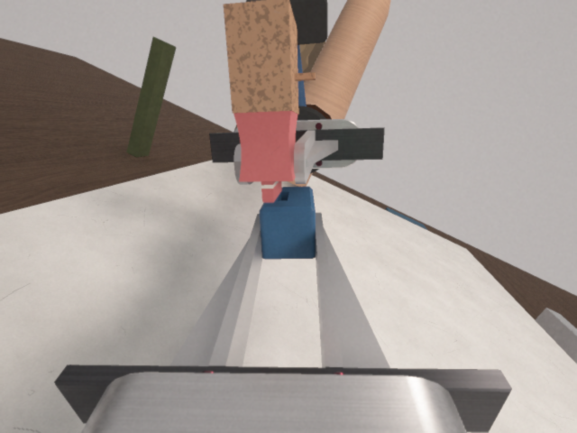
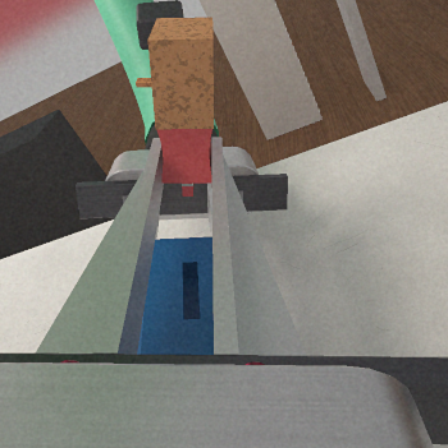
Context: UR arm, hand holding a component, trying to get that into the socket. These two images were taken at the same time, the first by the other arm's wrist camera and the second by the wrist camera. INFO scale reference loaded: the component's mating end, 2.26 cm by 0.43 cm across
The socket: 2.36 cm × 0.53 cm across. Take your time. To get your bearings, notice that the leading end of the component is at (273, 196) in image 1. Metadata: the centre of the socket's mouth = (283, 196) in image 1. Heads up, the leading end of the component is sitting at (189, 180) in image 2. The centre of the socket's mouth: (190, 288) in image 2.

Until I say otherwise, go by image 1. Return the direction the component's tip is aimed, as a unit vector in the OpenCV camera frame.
[0.03, 0.96, 0.28]
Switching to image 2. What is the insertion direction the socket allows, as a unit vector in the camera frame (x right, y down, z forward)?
[0.03, 0.86, 0.51]
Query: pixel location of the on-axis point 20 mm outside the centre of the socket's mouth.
(188, 244)
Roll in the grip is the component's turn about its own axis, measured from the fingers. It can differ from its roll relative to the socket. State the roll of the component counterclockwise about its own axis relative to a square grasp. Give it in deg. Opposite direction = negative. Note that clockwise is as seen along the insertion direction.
0
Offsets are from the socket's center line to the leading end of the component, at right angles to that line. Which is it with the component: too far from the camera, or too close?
Too far from the camera, 47 mm.
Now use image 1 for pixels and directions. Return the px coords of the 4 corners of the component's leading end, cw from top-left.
(272, 190), (281, 190), (273, 202), (262, 202)
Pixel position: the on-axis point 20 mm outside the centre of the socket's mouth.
(282, 160)
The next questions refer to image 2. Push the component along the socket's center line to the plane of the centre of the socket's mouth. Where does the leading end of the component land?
(189, 200)
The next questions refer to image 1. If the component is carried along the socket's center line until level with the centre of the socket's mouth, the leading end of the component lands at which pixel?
(274, 220)
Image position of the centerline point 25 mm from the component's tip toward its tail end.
(269, 132)
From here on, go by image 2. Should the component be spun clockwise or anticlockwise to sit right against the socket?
anticlockwise
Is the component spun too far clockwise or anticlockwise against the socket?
clockwise
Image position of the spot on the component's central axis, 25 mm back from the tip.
(186, 128)
